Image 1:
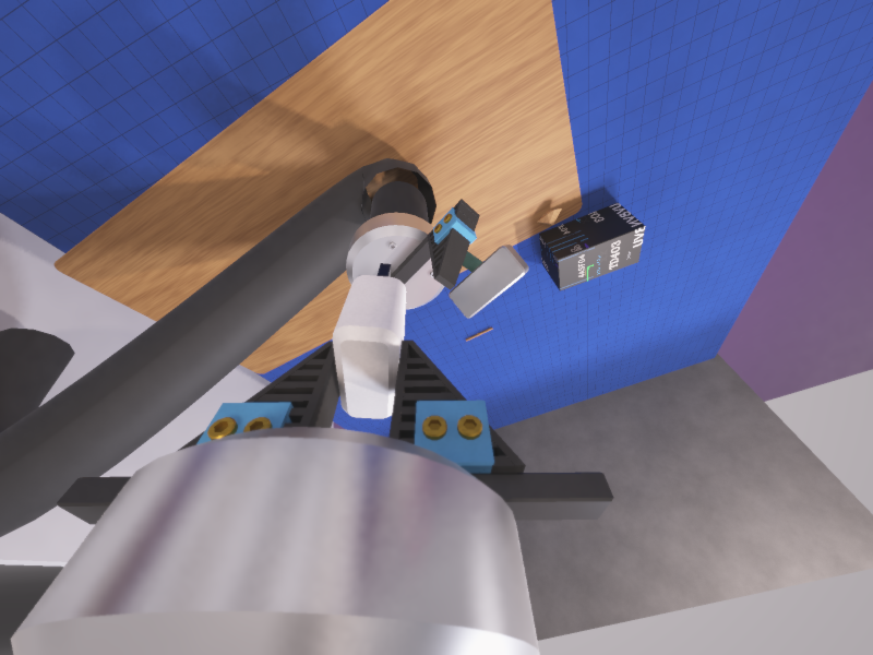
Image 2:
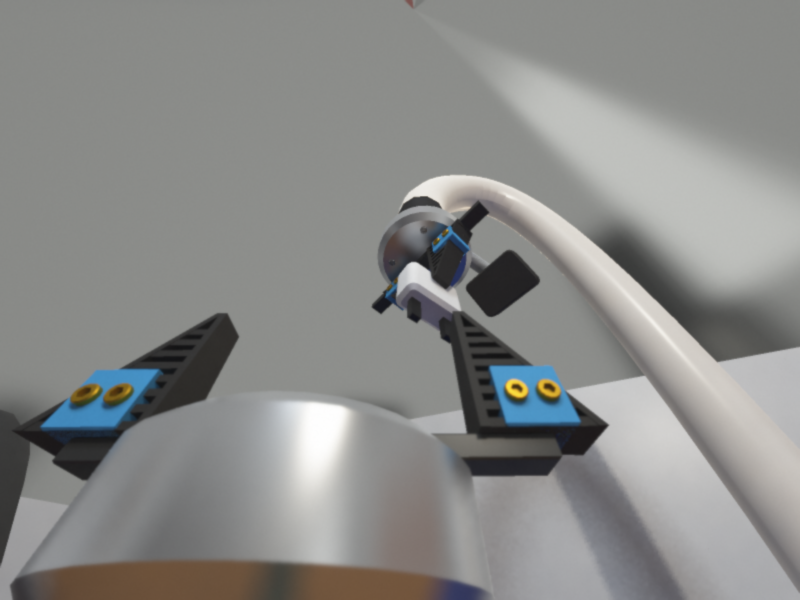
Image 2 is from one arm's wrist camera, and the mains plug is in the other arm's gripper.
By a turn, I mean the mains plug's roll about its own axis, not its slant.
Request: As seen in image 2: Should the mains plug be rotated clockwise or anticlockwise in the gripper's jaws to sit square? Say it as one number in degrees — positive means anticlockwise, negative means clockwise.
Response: -6.2

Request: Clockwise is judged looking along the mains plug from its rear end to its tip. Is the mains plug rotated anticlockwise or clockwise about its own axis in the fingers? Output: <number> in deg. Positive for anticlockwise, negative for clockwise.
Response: -6.2
